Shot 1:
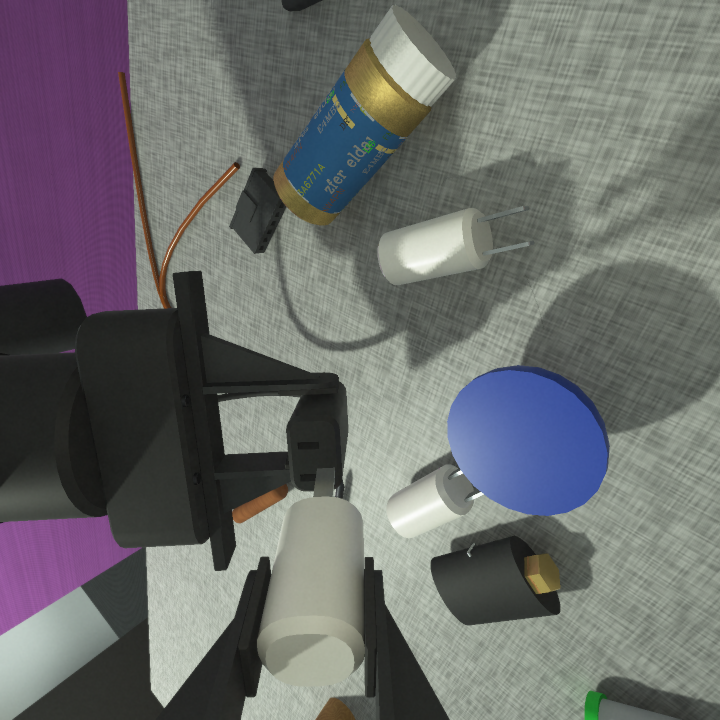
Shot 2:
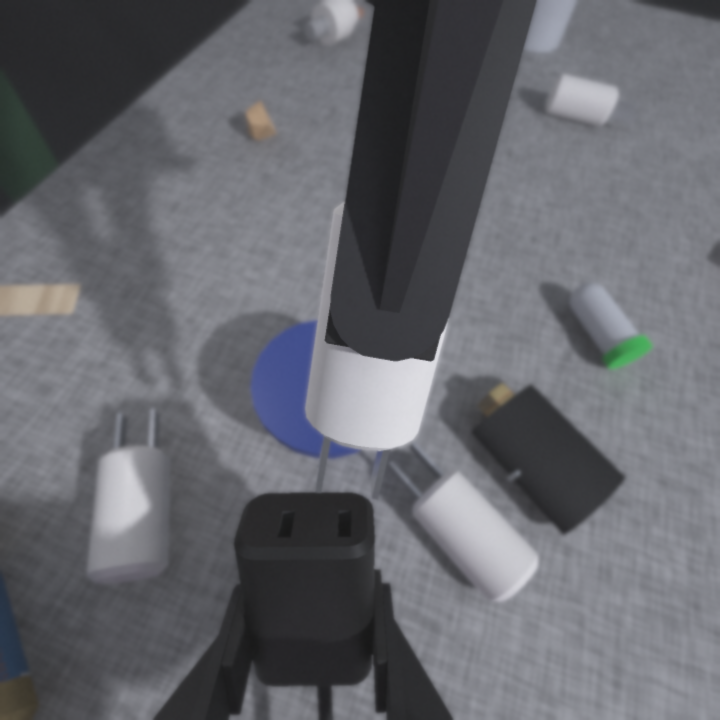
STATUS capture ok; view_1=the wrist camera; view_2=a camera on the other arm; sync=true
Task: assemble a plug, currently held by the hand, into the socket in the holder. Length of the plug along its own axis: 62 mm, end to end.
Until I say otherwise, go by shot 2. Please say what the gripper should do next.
Swing the plug's back end 10 degrees left, pivoting on its leading end. Shift the plug 7.1 mm left and 6.2 mm closer to the camera. Then push it straight in.
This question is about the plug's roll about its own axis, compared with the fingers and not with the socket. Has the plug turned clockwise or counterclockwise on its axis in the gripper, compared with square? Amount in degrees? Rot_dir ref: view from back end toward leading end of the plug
counterclockwise, 4 degrees
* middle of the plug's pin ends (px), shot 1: [327, 483]
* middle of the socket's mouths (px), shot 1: [309, 461]
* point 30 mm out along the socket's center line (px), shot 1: [295, 508]
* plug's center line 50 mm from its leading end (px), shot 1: [314, 613]
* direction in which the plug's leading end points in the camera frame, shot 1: [0.00, -0.40, 0.92]
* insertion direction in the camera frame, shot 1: [0.03, -0.24, 0.97]
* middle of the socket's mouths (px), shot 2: [315, 523]
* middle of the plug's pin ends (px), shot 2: [346, 487]
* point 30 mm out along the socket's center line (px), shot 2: [309, 405]
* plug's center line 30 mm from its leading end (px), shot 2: [370, 371]
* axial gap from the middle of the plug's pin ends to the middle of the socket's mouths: 4.0 mm
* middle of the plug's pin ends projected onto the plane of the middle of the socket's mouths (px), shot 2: [346, 501]
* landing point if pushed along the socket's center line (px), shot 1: [328, 477]
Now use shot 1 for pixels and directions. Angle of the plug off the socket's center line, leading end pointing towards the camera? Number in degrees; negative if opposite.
9
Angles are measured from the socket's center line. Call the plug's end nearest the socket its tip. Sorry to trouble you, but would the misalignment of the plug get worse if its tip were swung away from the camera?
No
